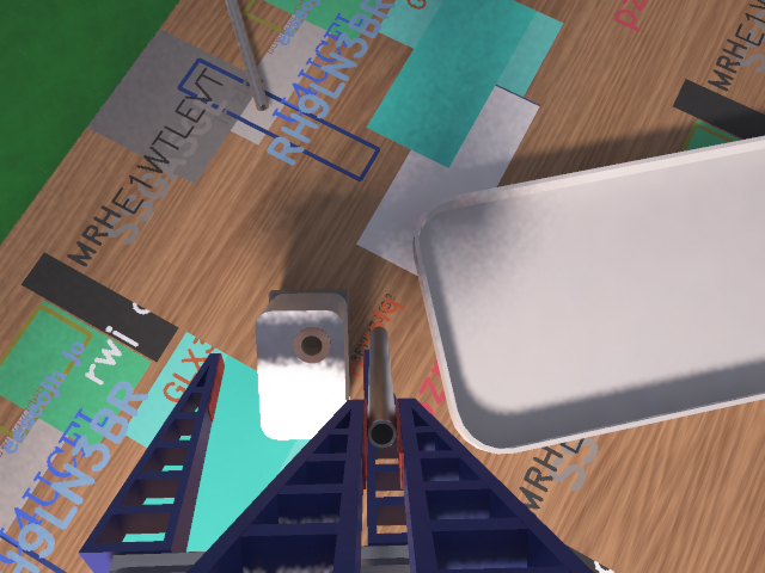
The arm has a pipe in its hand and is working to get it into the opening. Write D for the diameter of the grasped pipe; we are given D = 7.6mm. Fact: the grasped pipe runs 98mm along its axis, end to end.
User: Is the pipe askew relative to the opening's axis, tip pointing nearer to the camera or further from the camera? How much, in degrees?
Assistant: Further, 2.1 deg
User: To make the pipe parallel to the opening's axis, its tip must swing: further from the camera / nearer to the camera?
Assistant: Nearer
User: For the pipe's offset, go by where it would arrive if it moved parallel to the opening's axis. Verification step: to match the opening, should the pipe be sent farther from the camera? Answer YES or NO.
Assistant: YES
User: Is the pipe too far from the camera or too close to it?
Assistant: Too close to the camera, by 17.8 mm.
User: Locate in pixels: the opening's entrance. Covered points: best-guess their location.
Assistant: (311, 345)
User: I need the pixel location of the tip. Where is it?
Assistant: (379, 335)
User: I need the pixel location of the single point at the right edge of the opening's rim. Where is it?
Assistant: (322, 347)
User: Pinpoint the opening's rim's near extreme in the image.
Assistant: (313, 335)
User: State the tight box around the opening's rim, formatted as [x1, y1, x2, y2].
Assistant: [301, 335, 322, 355]
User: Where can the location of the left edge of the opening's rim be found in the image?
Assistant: (301, 343)
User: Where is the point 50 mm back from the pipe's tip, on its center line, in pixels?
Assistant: (380, 373)
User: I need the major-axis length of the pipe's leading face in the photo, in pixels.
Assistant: 18 px
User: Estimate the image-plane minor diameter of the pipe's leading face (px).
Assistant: 18 px
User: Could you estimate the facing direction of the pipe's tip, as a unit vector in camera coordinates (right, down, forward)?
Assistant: [-0.01, -0.17, 0.99]
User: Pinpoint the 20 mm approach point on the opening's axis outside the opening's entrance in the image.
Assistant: (306, 360)
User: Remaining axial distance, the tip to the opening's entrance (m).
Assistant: 0.0253 m
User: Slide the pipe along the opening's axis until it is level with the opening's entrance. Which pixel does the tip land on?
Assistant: (378, 319)
